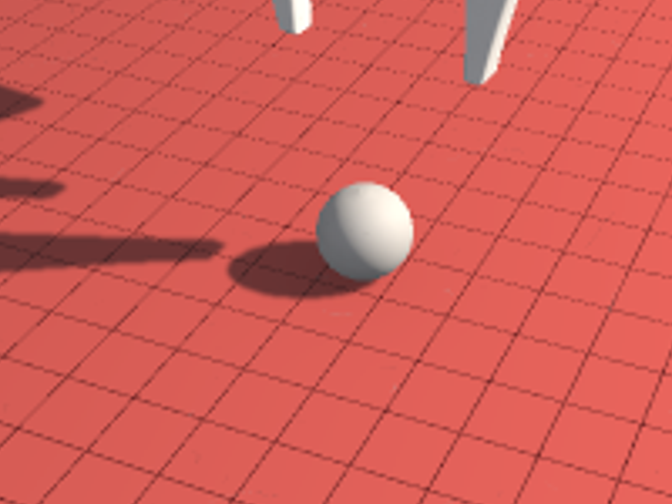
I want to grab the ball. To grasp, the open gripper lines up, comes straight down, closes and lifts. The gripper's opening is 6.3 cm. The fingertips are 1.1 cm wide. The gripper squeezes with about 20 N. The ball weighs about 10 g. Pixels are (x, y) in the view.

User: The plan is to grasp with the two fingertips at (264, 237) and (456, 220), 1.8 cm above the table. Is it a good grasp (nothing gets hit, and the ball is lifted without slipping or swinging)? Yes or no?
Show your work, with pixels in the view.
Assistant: Way in: clear.
The fingers overlap it by 1.4 cm from their tips.
Width at the pads: 3.0 cm
Once gripped, the pads press on it about 10° from head-on.
Weight: about 10 g
Center of mass: (364, 231), 0.1 cm horizontally from the middle of where it's gripped
The pads can hold that.
Answer: Yes
